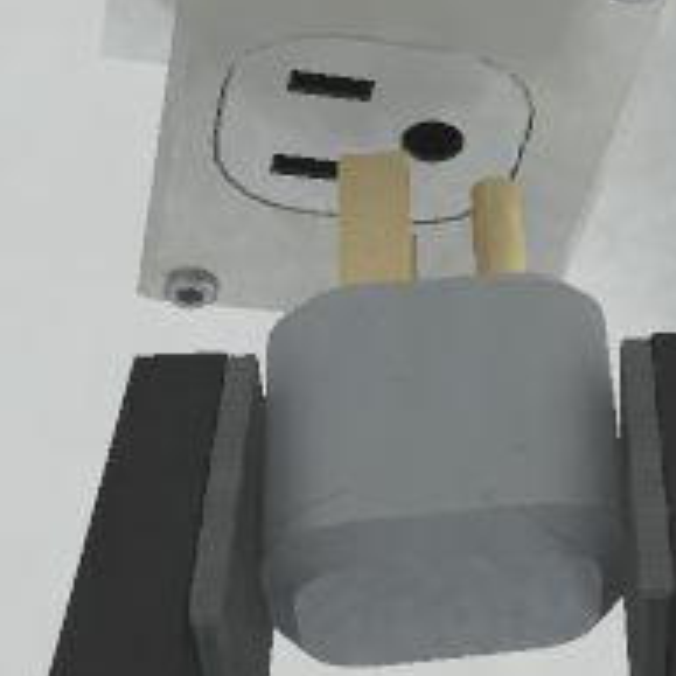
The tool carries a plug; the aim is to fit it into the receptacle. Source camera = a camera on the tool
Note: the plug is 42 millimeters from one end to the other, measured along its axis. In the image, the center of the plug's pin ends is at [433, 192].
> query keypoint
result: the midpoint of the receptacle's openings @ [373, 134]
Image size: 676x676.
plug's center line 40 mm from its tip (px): [450, 586]
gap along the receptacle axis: 8.8 mm
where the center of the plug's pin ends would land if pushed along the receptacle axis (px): [434, 122]
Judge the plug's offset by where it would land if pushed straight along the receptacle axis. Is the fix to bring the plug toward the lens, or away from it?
Away from the lens, 2.1 mm.
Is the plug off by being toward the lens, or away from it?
Toward the lens, 2.1 mm.
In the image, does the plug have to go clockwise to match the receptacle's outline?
Yes.
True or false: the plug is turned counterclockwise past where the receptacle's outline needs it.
True
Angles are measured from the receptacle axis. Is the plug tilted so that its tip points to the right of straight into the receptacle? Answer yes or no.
no
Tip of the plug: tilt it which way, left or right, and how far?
3° to the right
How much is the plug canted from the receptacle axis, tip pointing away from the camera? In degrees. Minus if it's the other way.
-1
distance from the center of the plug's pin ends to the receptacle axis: 6.3 mm
